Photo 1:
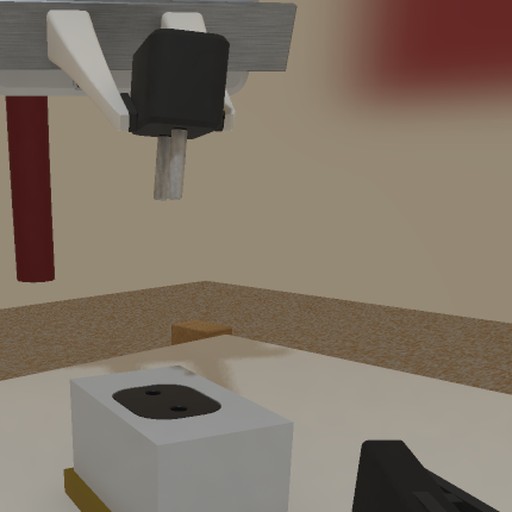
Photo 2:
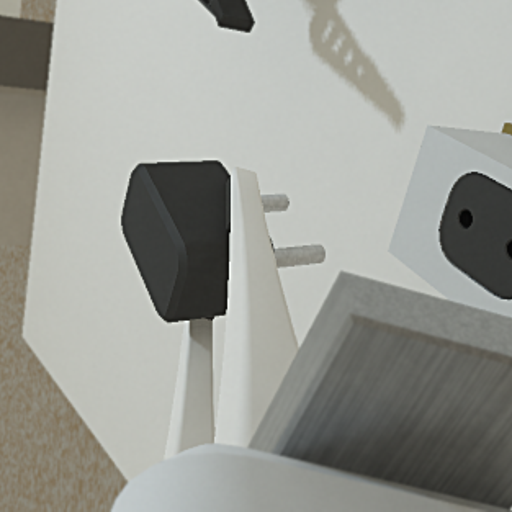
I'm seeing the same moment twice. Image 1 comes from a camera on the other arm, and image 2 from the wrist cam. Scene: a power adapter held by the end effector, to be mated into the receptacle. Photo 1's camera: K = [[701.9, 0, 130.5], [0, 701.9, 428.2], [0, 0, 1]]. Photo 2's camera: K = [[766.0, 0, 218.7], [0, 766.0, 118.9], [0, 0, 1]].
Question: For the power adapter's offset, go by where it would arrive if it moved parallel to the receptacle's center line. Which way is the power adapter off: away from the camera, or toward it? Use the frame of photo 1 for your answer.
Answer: toward
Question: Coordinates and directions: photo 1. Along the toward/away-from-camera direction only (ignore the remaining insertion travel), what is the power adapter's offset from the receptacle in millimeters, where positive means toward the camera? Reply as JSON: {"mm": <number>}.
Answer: {"mm": 0.9}
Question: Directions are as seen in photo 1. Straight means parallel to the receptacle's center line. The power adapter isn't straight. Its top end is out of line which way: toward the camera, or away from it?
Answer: away
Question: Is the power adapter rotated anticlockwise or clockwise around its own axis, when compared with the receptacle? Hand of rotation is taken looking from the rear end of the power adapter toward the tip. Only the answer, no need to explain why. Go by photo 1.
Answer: Clockwise
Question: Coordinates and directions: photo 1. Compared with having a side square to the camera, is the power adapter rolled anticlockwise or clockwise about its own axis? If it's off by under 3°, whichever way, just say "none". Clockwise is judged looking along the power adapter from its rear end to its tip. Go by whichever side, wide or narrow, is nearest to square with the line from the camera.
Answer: Anticlockwise
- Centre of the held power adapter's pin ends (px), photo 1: (166, 199)
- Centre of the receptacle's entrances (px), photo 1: (165, 400)
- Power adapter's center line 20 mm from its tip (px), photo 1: (172, 125)
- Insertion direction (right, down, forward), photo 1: [0.01, 0.94, 0.34]
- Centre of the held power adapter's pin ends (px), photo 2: (303, 226)
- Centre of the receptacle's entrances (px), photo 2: (488, 233)
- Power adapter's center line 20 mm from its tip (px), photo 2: (230, 233)
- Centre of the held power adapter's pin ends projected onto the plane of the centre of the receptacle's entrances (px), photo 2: (485, 231)
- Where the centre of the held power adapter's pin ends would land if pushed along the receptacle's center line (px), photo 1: (166, 401)
